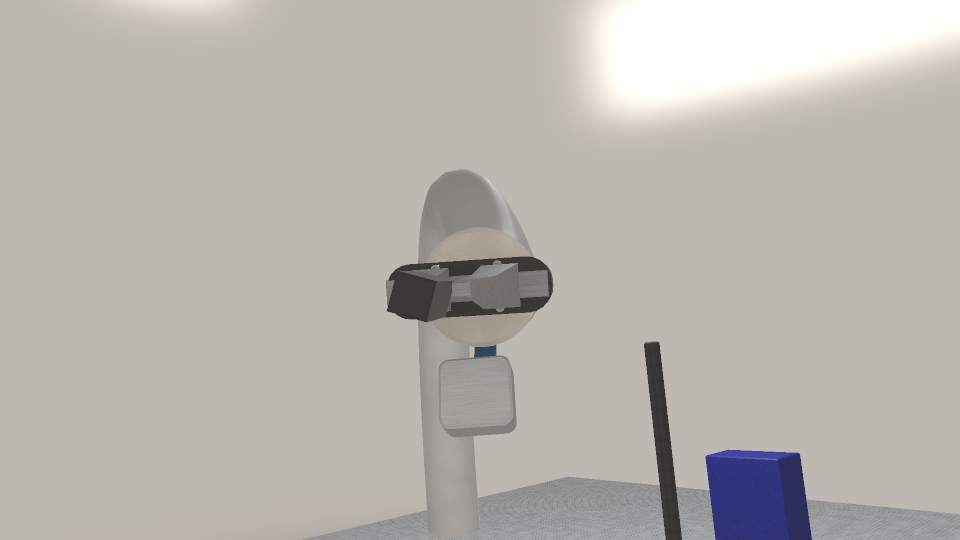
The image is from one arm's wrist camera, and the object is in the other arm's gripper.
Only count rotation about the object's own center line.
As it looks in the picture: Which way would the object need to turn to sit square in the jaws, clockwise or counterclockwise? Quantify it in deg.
18° counterclockwise

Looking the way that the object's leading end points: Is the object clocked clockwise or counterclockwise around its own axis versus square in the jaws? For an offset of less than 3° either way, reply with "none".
counterclockwise
